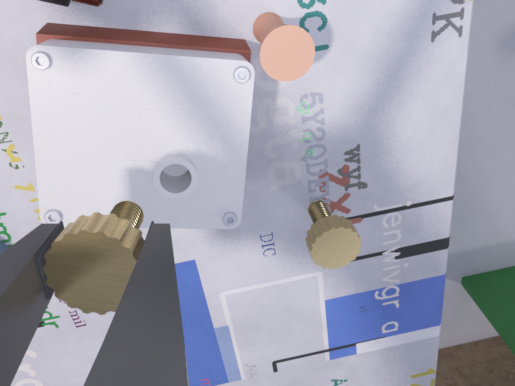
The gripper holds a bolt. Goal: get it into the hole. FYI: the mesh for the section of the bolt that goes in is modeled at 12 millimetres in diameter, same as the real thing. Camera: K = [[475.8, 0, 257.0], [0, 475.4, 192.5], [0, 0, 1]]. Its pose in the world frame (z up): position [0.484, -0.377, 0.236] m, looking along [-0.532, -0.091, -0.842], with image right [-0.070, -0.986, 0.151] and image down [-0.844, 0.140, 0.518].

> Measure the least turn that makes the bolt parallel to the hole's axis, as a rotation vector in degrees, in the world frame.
[9, -2, -1]

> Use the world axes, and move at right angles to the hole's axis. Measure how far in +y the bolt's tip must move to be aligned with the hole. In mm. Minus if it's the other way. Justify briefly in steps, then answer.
Move right ≈ 17.1 mm, along [-0.25, -0.97, 0.01]
Move away from the camera ≈ -5.1 mm, along [-0.96, 0.25, 0.14]
y: 17.1 × -0.97 + -5.1 × 0.25 = -17.9 mm
Final answer: -17.9

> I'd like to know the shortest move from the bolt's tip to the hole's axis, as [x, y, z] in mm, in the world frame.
[0.7, -17.9, -0.6]

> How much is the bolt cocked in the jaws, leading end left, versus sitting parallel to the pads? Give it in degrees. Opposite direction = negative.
0

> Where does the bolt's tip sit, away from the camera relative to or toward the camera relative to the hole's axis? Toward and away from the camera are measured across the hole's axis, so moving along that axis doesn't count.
Away

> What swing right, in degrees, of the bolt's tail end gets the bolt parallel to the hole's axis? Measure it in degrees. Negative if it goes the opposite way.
10

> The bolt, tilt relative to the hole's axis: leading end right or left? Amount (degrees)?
Right, 10 degrees
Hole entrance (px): [175, 178]
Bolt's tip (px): [128, 214]
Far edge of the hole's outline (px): [174, 193]
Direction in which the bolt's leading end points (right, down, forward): [0.00, -0.38, 0.92]
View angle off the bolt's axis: 29 degrees
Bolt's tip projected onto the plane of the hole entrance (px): [133, 186]
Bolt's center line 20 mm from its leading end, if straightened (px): [123, 240]
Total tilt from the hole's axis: 10 degrees
